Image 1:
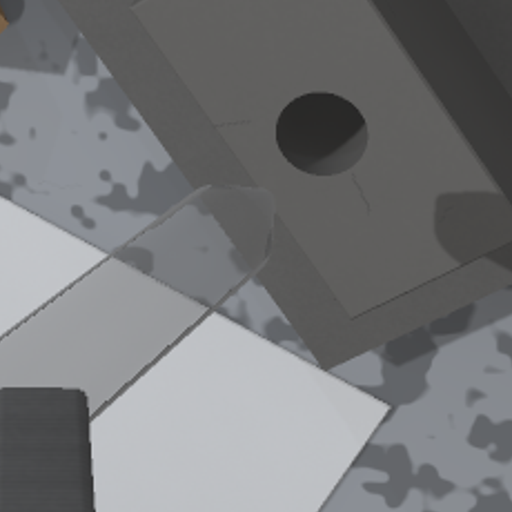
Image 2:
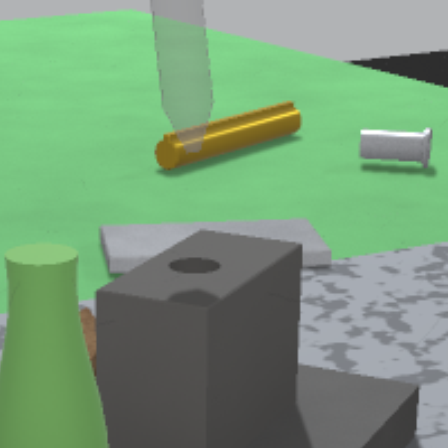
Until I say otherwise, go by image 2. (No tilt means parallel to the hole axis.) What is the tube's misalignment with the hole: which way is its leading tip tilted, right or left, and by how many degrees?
Right, 7 degrees
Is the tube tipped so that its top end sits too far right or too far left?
left
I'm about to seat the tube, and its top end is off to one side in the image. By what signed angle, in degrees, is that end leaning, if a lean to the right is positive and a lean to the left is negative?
-7°
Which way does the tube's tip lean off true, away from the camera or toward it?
Toward
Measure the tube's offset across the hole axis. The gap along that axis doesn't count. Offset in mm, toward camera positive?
-4.7 mm
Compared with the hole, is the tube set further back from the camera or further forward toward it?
Further back
